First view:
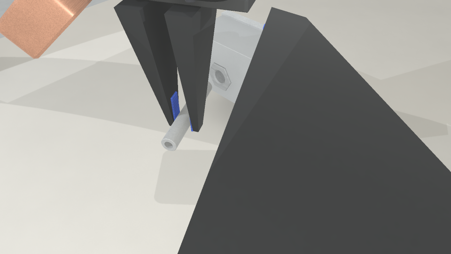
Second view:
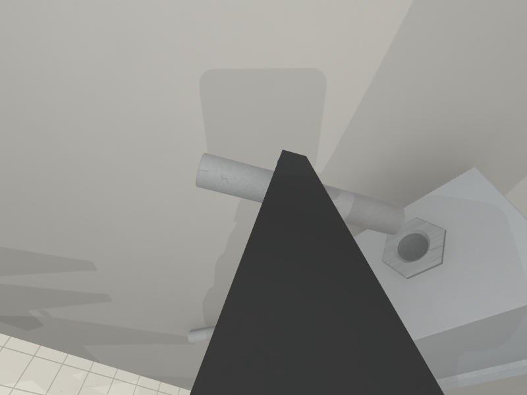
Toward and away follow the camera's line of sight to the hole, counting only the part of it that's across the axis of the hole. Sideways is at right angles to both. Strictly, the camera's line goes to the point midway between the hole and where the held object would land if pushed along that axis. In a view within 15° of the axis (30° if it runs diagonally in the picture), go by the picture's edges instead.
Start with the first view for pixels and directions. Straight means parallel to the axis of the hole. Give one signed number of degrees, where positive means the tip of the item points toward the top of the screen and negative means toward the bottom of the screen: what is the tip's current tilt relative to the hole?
17.8

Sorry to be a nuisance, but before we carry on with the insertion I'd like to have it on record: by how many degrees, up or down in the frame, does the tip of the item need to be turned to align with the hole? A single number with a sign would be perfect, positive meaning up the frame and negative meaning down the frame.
-17.8°

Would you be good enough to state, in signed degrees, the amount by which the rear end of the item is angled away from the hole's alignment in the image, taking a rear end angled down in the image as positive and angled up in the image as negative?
+17.8°

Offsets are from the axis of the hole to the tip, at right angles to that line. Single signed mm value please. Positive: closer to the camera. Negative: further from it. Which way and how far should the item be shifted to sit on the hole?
3

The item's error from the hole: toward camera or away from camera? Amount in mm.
Away from camera, 3 mm.

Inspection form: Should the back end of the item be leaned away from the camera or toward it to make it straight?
The back end should be leaned 19.2° away from the camera.

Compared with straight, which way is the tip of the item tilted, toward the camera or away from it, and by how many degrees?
Away from the camera, 19.2°

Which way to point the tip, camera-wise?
Toward the camera.
